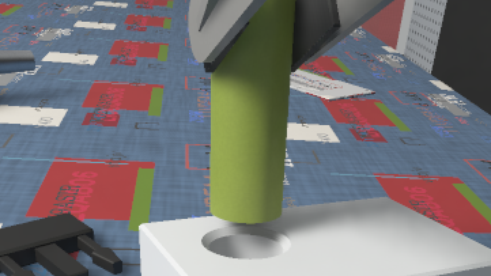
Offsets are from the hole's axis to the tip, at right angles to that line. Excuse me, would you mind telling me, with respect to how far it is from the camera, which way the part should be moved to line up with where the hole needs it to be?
Nearer the camera
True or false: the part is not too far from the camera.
False
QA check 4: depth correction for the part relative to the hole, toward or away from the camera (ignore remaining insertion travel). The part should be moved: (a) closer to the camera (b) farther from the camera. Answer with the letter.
a
